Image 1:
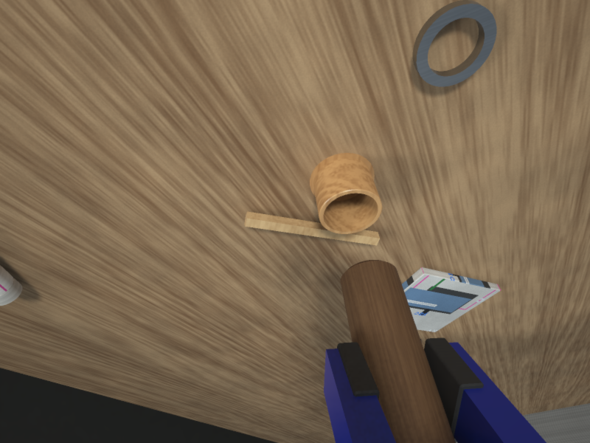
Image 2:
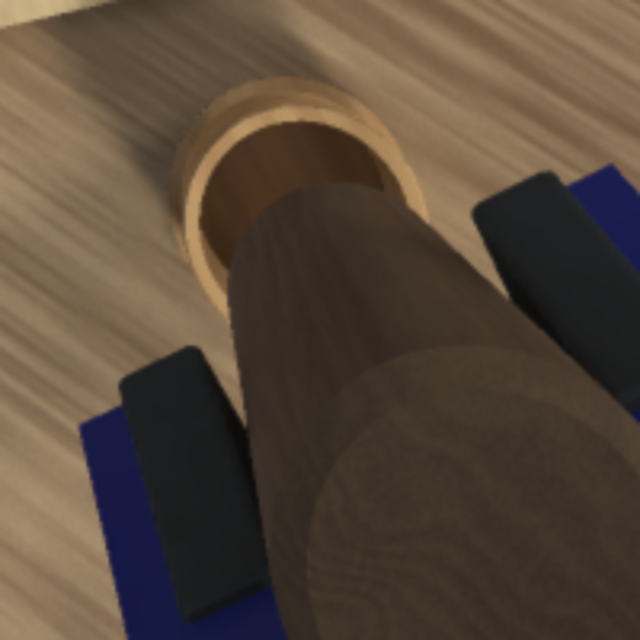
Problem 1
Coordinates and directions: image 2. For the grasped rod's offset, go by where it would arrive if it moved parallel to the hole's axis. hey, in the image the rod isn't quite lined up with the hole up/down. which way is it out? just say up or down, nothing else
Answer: down
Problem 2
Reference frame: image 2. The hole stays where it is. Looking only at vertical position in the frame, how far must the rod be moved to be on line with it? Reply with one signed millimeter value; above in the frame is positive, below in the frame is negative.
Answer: +1.1 mm
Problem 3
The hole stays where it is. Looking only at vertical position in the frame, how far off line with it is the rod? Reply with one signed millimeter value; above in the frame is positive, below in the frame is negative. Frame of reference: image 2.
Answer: -1.1 mm
